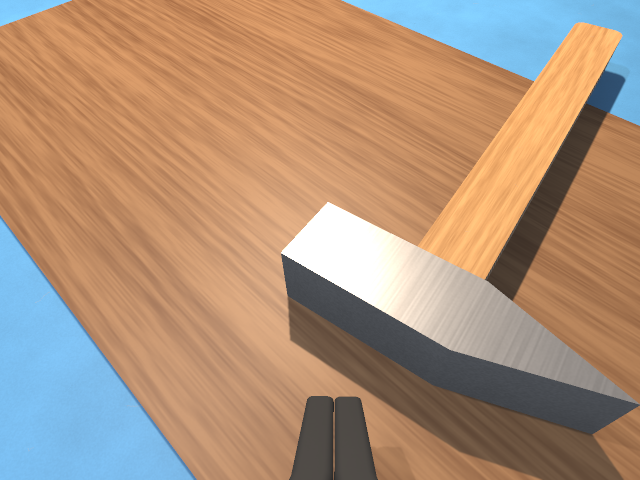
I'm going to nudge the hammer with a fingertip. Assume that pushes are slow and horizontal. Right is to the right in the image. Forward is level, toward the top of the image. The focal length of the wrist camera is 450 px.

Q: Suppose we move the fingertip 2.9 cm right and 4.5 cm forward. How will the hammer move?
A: It slides along with almost no turn.

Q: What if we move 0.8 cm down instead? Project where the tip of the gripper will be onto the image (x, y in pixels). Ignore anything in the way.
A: (334, 421)

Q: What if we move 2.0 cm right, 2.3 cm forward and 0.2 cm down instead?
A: (393, 343)

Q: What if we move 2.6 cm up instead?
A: (334, 380)
